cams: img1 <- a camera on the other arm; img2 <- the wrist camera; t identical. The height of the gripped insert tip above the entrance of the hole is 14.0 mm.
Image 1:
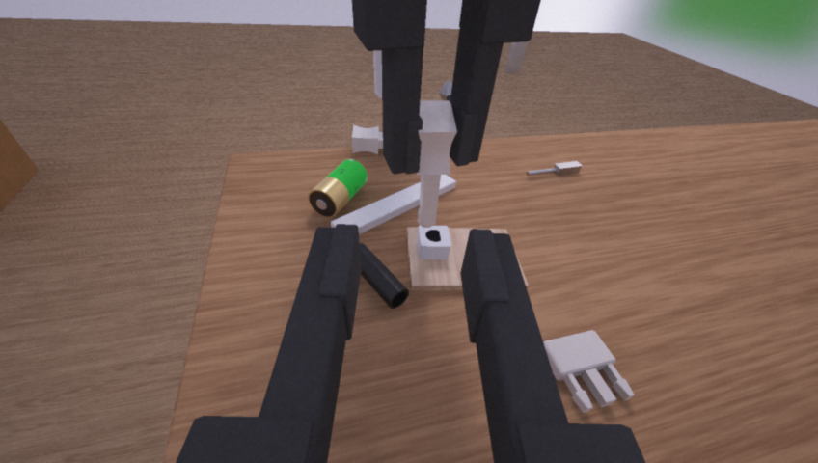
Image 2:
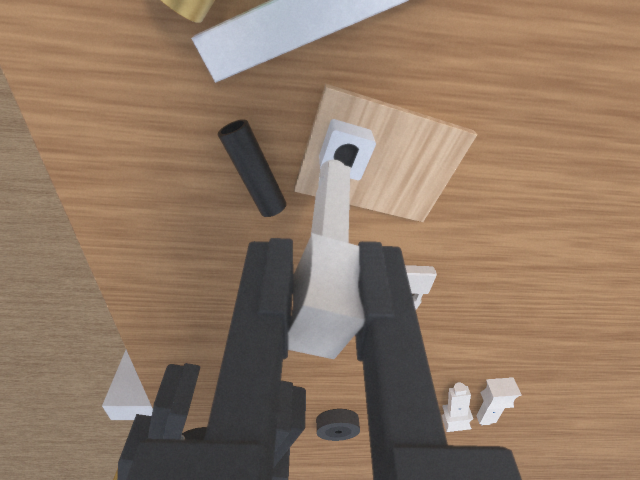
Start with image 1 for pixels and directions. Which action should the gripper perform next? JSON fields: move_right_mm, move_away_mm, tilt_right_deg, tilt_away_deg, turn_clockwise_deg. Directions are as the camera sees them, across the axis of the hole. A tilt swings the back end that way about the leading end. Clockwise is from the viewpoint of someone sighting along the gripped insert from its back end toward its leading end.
{"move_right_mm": 7.0, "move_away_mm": 2.9, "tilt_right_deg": 2, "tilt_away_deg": 9, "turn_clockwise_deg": -1}
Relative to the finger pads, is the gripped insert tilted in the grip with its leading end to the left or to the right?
right
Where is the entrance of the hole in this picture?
[434, 235]
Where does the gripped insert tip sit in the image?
[426, 221]
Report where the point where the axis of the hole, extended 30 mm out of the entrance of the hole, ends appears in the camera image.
[440, 201]
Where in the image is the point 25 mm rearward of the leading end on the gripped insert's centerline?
[428, 194]
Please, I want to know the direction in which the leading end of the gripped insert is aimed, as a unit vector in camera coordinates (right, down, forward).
[-0.01, 0.62, 0.78]
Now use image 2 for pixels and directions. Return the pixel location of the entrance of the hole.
[347, 156]
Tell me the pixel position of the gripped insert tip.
[333, 170]
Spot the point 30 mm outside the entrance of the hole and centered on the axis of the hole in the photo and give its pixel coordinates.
[354, 191]
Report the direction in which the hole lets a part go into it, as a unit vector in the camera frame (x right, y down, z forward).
[-0.04, -0.66, 0.75]
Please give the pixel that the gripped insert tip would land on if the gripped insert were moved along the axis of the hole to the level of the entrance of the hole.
[331, 155]
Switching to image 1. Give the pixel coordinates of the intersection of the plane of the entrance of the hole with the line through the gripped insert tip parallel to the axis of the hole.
[424, 236]
